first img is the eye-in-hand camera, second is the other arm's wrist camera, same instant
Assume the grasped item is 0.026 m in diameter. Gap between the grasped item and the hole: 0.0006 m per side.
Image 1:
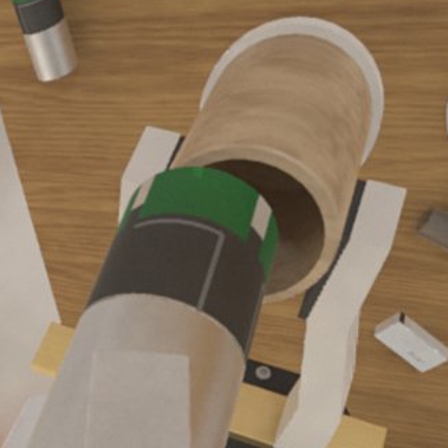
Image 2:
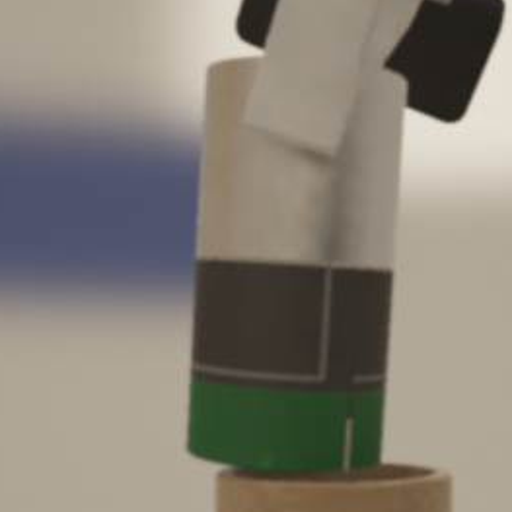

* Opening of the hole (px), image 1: (240, 235)
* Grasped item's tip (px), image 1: (199, 232)
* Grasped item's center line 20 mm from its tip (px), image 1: (168, 325)
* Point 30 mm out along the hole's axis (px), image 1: (186, 369)
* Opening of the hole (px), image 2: (333, 471)
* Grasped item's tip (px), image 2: (284, 456)
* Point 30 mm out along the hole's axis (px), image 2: (333, 246)
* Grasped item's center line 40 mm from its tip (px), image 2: (302, 153)
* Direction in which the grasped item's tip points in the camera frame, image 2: [-0.06, 0.99, 0.08]
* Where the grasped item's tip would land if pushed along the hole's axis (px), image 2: (284, 471)
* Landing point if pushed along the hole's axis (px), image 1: (202, 225)
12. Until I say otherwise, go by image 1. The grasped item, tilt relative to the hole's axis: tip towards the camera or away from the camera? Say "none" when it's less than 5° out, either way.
none
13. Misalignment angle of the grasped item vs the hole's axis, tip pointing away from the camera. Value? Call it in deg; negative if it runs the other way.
-4
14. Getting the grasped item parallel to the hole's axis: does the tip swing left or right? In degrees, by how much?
Right, 4°
